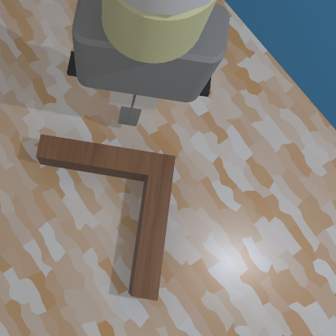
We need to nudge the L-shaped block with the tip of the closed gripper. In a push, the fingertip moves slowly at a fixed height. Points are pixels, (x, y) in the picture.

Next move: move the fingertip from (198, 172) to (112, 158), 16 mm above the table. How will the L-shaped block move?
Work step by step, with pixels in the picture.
In the picture, it goes mostly left.
The center of mass is at (125, 194).
The push's line passes above the center of mass.
Pushing left, above the center of mass, turns it counterclockwise.
Answer: It slides, and turns counterclockwise by about 35° (seen from above).
